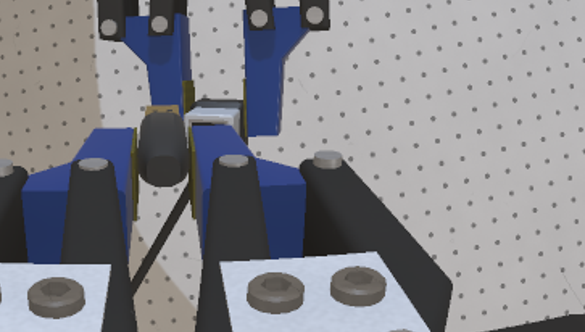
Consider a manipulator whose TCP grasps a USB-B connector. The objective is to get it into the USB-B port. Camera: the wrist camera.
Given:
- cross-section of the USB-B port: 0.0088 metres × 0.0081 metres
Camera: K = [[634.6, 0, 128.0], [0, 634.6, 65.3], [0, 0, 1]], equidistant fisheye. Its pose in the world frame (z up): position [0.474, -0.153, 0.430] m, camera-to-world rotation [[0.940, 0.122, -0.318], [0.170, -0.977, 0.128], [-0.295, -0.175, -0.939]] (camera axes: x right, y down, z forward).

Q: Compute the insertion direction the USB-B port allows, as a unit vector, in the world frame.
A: [-0.03, 0.24, -0.97]

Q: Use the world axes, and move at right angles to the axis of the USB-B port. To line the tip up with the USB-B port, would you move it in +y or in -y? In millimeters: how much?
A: 5 mm -y

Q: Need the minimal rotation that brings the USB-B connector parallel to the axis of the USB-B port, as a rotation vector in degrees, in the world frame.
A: [-5, -15, -4]

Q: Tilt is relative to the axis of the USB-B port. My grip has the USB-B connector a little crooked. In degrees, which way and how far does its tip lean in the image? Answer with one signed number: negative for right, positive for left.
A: 14.9°

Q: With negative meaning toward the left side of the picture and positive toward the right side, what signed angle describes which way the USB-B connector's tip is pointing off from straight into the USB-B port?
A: -14.9°

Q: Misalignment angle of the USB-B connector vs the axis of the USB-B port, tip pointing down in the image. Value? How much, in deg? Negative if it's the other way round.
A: -6.3

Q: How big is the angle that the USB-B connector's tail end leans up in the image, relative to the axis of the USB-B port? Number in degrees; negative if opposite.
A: -6.3

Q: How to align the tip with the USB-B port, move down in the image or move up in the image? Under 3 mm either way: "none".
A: down

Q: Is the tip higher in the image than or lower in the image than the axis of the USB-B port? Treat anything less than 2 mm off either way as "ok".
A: higher

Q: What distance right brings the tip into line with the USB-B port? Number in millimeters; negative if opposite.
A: 10

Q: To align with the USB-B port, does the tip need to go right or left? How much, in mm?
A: 10 mm right

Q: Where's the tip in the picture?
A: (162, 119)

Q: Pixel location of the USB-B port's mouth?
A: (207, 137)

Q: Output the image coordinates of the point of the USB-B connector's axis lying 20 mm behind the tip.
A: (162, 143)

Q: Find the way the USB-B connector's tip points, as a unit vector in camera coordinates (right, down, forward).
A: [0.05, -0.18, 0.98]

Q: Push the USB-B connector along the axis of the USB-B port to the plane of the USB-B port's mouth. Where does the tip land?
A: (171, 114)
